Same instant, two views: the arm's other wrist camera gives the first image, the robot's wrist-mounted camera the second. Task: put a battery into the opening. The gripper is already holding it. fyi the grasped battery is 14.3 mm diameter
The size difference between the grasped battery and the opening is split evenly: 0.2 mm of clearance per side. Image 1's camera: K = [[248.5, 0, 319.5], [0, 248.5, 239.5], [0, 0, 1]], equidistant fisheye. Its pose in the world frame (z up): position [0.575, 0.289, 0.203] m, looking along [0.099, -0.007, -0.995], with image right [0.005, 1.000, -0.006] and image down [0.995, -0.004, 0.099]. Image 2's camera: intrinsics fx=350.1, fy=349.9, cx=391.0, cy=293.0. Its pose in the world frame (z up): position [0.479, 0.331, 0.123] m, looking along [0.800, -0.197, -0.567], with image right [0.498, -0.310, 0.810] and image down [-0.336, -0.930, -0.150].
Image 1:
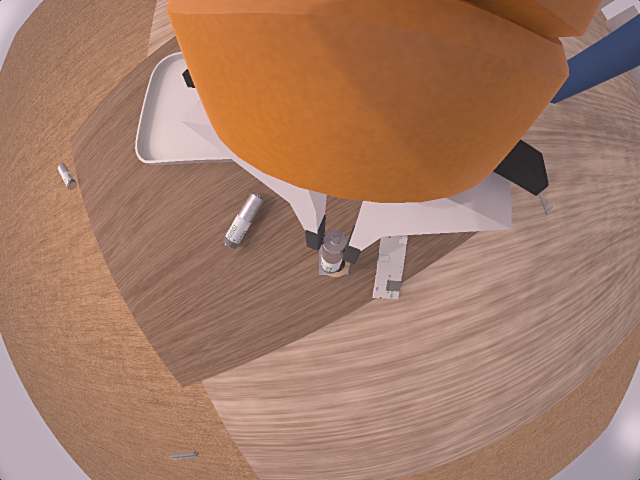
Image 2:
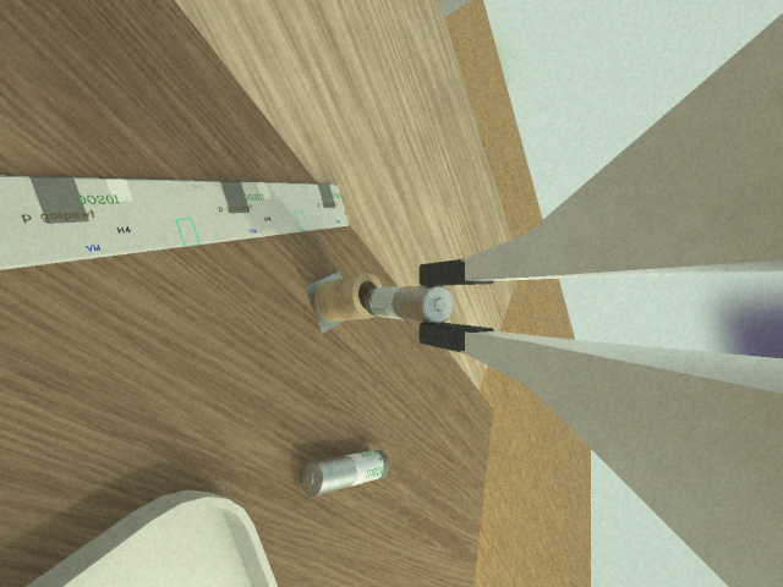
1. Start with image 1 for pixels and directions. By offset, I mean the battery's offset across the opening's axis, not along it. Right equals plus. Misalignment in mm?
-4.1 mm
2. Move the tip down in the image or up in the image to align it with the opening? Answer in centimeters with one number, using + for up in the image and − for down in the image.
+0.13
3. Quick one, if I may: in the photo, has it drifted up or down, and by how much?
Down, 1.3 mm
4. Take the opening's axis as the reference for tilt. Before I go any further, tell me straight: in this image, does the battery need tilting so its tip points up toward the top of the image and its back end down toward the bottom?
Yes
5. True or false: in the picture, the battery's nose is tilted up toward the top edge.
False
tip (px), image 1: (330, 264)
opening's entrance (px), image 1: (335, 262)
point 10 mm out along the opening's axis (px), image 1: (336, 263)
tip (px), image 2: (377, 301)
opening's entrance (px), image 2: (369, 295)
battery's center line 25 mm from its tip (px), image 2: (403, 302)
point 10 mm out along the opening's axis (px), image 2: (384, 293)
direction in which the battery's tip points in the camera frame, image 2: [-0.49, 0.00, 0.87]
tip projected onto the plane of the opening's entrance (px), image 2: (373, 302)
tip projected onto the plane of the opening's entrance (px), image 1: (330, 264)
